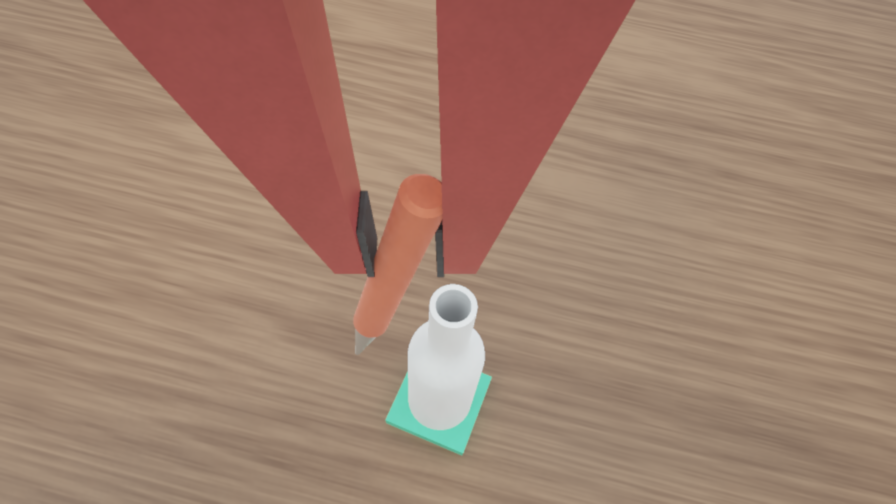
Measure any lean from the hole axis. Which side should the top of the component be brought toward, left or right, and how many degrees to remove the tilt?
Left, 12°

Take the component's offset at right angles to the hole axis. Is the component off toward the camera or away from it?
toward

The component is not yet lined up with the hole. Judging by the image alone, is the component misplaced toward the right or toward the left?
Toward the left

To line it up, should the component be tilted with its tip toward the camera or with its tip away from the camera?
Tilt it 2° with its tip toward the camera.
